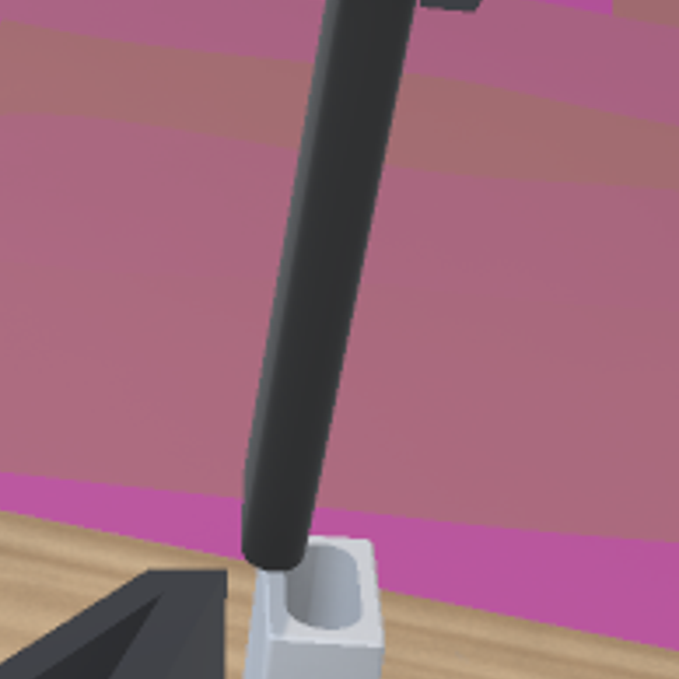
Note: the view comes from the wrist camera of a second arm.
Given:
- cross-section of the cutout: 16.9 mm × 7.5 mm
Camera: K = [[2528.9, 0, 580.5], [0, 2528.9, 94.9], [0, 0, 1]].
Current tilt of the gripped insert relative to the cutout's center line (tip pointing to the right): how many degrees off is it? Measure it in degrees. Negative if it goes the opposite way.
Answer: -2
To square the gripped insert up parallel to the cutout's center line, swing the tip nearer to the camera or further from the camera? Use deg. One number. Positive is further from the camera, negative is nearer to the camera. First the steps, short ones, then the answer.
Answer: If it were straight, the gripped insert would be seen about 62° from end-on
It's seen about 42° from end-on
Its top leans 62 - 42 = 20° nearer to the camera, so its tip points further from the camera
Answer: -20
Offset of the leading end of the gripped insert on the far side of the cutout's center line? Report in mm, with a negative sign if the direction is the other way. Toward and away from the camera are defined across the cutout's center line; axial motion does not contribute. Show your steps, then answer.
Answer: Tip at (274, 510), cutout at (322, 585)
Gap along the axis ≈ 7.0 mm
Pushed straight in, it lands at (266, 573)
Its miss has a component of 5.1 px further from the camera
Scale that way ≈ 4.98 px/mm
Offset = 5.1 / 4.98 = 1.0 mm
Answer: +1.0
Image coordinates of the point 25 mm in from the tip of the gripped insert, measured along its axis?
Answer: (308, 330)
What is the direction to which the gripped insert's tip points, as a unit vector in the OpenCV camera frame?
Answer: [-0.20, 0.77, 0.61]
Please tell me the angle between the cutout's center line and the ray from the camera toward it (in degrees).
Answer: 61
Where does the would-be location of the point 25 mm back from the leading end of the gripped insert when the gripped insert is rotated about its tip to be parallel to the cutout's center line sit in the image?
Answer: (305, 276)
